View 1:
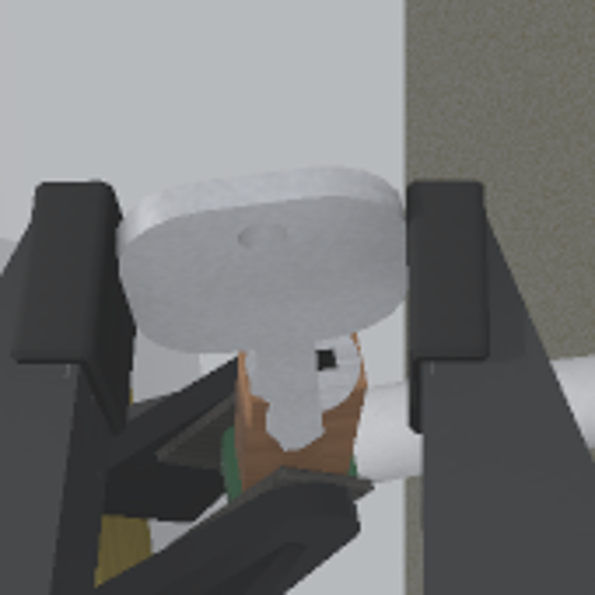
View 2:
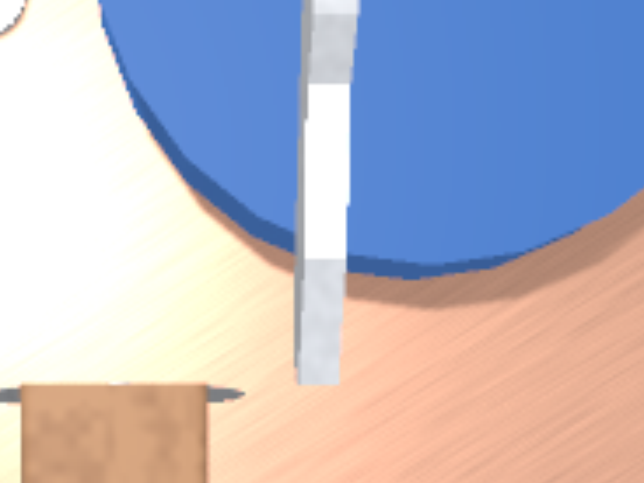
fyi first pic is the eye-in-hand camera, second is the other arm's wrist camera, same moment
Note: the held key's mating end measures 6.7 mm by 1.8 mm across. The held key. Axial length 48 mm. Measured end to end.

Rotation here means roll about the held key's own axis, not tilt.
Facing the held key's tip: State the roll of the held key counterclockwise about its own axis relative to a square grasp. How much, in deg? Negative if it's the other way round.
-9
